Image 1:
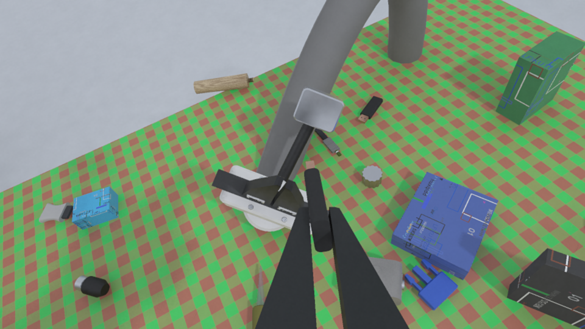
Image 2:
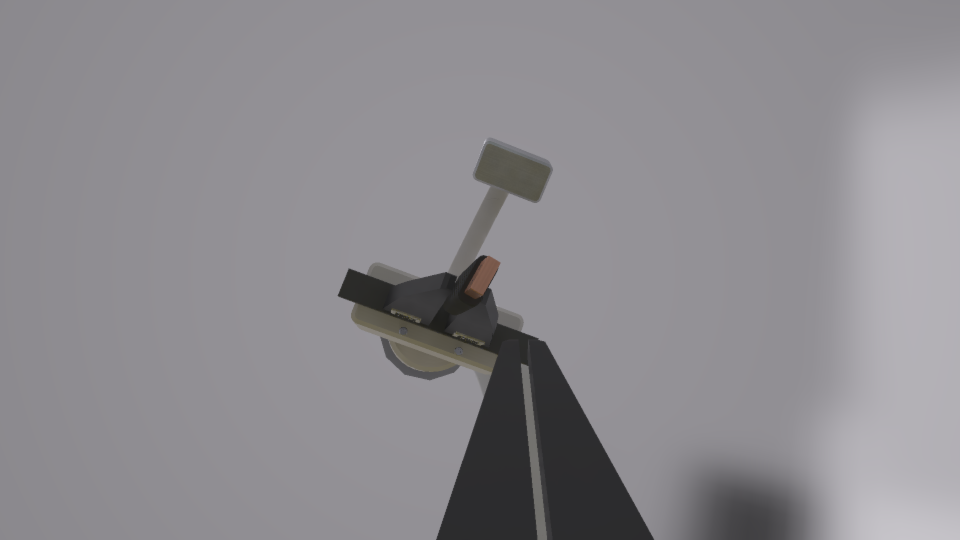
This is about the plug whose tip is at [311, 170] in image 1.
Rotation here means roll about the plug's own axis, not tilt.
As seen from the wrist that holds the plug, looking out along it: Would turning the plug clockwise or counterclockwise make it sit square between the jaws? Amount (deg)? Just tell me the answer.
clockwise, 10 deg
